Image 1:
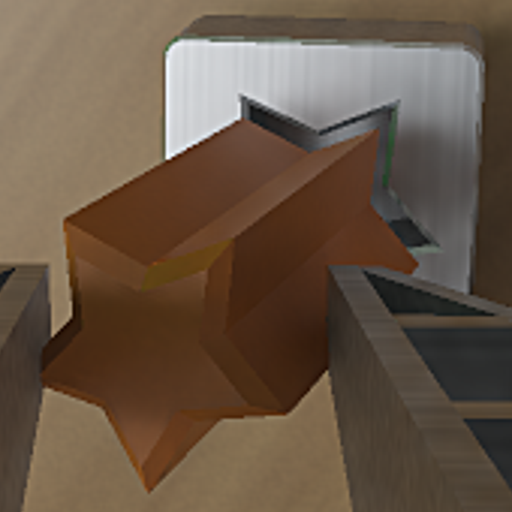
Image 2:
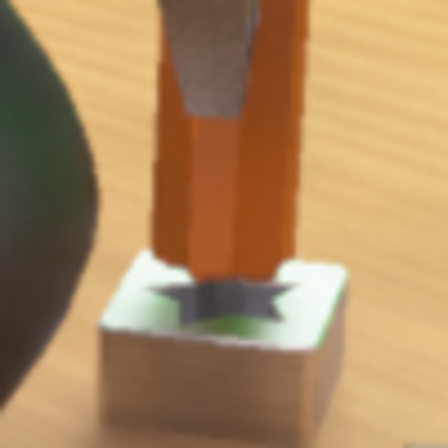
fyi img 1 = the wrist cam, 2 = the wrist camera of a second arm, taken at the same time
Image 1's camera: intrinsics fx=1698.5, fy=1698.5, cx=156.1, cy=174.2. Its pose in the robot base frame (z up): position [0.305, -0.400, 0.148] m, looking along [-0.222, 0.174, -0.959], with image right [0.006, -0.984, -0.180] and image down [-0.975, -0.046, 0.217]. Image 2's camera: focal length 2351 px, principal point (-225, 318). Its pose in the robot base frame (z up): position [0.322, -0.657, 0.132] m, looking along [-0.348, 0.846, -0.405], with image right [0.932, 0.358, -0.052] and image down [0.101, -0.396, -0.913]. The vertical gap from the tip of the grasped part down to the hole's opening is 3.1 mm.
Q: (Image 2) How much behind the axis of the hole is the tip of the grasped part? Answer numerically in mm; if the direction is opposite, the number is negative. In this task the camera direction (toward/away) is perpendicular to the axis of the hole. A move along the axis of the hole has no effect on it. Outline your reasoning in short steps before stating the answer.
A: Image 2: tip at (224, 272), hole at (224, 295)
Image 1: tip at (312, 214), hole at (316, 203)
Let g be the gap along the axis, d the offset away from image 2's camera, and s the offset to the right in image 2
s ≈ -0.1 mm
In image 2 it looks 2.8 mm out along the axis: 0.92 g + 0.4 d = 2.8
In image 1 it looks 0.0 mm across the axis (right is positive): -0.87 d - 0.49 s = 0.0
Solving: g = 3.0 mm, d = 0.1 mm
So: 0.1
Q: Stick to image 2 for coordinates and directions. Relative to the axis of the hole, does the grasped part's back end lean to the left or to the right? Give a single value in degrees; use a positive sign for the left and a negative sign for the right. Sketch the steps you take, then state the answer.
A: Tip at (224, 272)
10 mm back along its center line: (228, 193)
If it were straight, that would be at (226, 197)
The difference has a component of 2.0 px to the right
At about 8.29 px/mm, that's 2.0 / 8.29 = 0.2 mm
Its back end leans asin(0.2 / 10) = 1° that way, so its tip points to the left
So: -1
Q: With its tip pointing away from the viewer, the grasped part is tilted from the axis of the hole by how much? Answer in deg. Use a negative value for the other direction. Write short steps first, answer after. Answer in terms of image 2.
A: If it were straight, the grasped part would be seen about 67° from end-on
It's seen about 78° from end-on
Its back end leans 78 - 67 = 11° away from the viewer, so its tip points toward the viewer
So: -11
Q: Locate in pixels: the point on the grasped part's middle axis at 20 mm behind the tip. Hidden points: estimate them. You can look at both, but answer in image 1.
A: (229, 282)
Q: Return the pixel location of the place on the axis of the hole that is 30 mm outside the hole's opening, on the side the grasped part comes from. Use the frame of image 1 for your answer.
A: (274, 312)
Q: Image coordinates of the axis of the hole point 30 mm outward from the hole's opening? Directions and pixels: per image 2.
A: (231, 65)
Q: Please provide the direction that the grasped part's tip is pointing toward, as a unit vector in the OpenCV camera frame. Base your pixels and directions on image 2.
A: [-0.01, 0.97, 0.23]
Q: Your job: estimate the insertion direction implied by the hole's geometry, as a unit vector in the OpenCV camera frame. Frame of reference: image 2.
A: [0.05, 0.91, 0.41]
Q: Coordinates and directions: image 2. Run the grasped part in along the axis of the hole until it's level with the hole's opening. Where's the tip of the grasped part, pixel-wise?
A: (223, 295)
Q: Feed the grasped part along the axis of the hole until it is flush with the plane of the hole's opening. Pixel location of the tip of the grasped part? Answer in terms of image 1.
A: (316, 204)
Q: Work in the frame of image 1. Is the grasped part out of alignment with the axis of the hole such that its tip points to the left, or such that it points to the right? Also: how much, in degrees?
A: 11° right
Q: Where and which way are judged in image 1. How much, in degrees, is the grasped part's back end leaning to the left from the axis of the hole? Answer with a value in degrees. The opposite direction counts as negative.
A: 11
